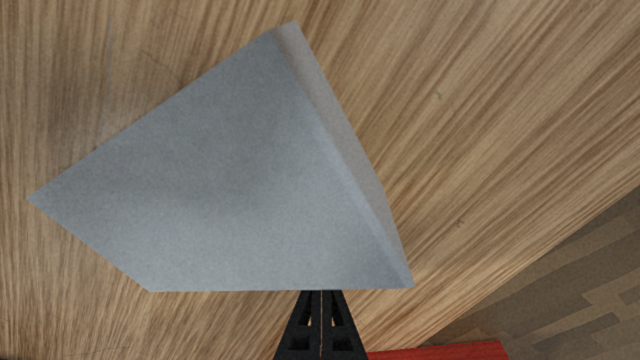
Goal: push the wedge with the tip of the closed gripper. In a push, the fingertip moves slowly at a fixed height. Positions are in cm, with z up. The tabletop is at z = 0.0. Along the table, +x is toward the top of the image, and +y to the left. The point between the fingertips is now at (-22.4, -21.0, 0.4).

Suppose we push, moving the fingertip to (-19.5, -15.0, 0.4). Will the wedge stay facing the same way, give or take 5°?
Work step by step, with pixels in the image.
The push goes from (321, 282) to (151, 225).
In the image, it goes mostly left.
The center of mass is at (228, 194). Projected to the push's height, it's at (237, 177).
The push's line passes below the center of mass.
Pushing left, below the center of mass, turns it clockwise.
Answer: No.

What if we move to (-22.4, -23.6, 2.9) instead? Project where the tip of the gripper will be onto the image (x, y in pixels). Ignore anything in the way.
(399, 346)

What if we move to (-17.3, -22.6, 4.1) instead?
(401, 266)

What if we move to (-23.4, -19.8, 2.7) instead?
(287, 355)

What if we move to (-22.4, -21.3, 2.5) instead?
(328, 332)
